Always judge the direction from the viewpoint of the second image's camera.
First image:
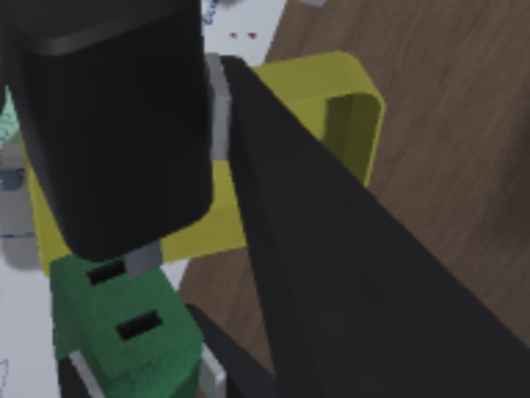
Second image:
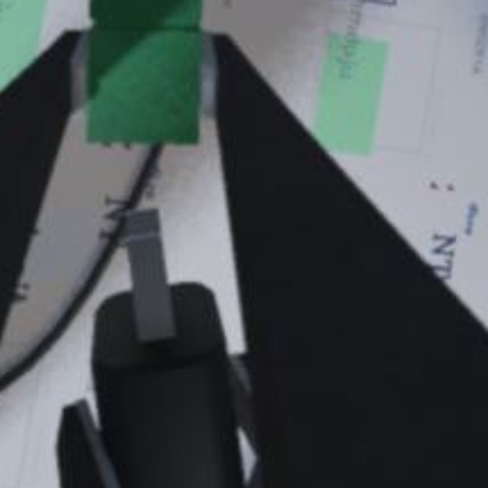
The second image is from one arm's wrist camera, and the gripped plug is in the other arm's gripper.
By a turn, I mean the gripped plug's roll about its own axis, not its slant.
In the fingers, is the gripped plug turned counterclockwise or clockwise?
Clockwise

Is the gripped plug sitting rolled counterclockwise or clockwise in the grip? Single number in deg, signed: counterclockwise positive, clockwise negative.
-24
